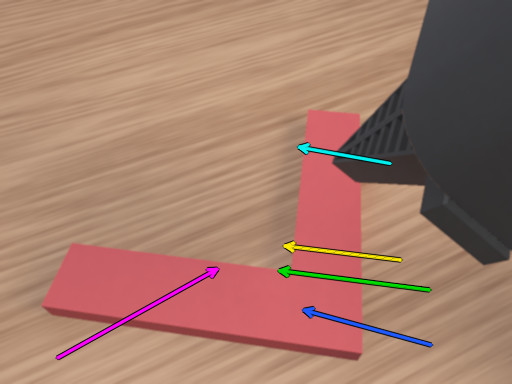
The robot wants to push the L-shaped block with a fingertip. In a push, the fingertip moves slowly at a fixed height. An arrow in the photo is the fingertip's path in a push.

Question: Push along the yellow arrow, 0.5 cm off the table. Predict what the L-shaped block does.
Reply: It slides along with almost no turn.

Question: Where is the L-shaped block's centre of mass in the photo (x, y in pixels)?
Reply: (266, 243)
